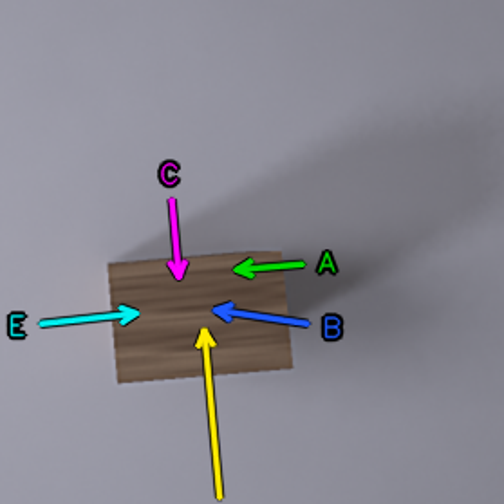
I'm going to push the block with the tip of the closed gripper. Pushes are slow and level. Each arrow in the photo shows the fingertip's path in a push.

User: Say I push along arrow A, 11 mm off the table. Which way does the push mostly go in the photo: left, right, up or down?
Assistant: left

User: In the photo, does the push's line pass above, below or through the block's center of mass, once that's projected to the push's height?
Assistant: Above it

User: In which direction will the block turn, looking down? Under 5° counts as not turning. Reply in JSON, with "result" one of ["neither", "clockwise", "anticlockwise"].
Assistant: {"result": "anticlockwise"}
